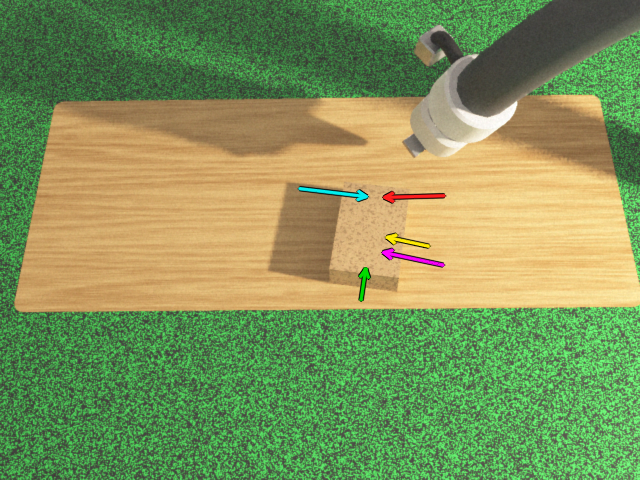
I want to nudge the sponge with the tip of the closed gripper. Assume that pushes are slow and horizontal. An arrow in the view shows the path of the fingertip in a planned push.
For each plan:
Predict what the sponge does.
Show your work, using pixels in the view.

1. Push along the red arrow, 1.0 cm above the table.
Center of mass: (370, 235)
Path: (443, 195) to (384, 197)
Looking along the push, its line passes 4.9 cm right of the center of mass.
Pushing on the right turns it counterclockwise.
Answer: It slides, and turns counterclockwise by about 20° (seen from above).
